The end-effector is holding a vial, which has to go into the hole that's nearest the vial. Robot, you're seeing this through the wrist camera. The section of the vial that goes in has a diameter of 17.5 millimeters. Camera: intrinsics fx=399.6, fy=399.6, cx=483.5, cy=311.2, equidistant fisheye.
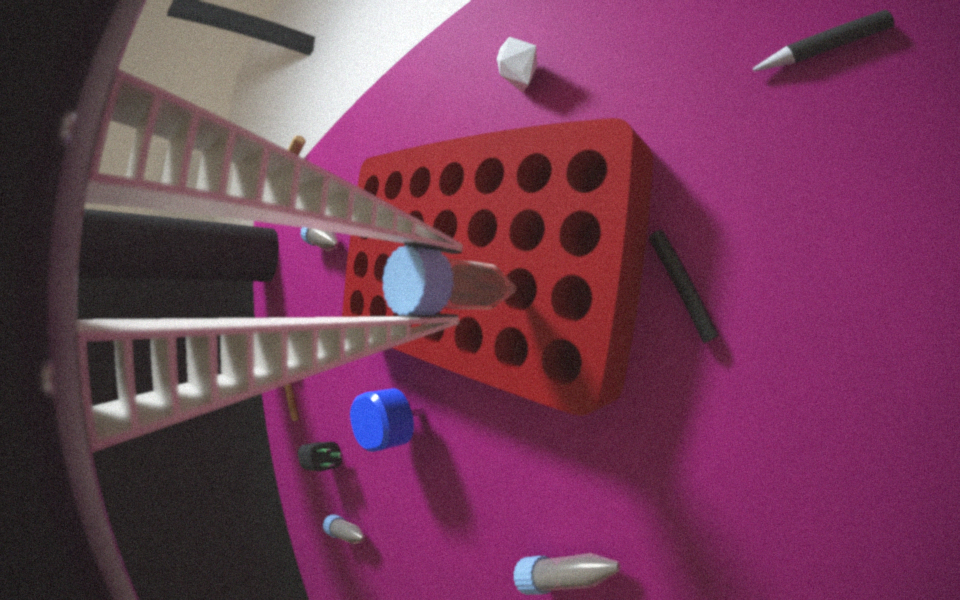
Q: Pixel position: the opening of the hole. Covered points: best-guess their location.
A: (518, 289)
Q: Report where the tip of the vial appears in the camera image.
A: (511, 288)
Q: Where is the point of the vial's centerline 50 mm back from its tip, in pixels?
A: (419, 281)
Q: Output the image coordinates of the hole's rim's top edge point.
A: (520, 267)
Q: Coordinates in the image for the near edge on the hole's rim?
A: (536, 291)
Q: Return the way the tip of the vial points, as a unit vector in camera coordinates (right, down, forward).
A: [0.65, 0.01, 0.76]
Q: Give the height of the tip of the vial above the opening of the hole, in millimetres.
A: 5 mm
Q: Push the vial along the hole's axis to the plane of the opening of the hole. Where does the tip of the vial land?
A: (519, 289)
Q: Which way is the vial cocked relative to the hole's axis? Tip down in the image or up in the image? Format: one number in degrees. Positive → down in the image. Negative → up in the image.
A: 0
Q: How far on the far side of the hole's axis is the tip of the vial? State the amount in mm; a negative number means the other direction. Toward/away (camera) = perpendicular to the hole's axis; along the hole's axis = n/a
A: 0
